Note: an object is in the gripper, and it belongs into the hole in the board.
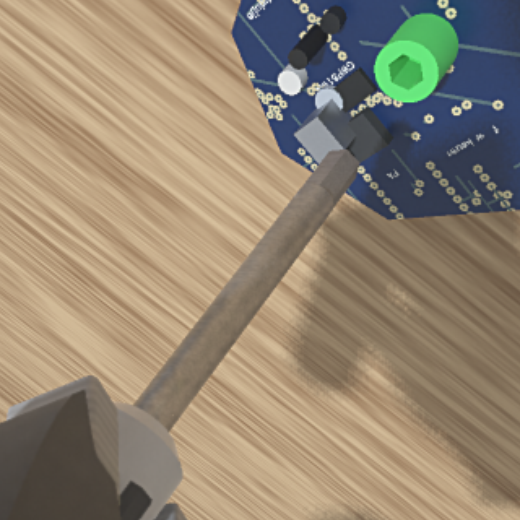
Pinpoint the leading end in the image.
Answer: (343, 163)

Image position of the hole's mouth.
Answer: (405, 72)

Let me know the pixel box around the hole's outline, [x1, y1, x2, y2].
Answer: [388, 54, 423, 89]

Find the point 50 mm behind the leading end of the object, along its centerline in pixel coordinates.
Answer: (184, 374)

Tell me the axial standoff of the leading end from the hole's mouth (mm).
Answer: 25.8 mm

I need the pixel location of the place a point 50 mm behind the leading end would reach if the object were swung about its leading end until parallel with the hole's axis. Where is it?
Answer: (184, 374)

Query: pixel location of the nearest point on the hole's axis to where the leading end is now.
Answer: (339, 159)
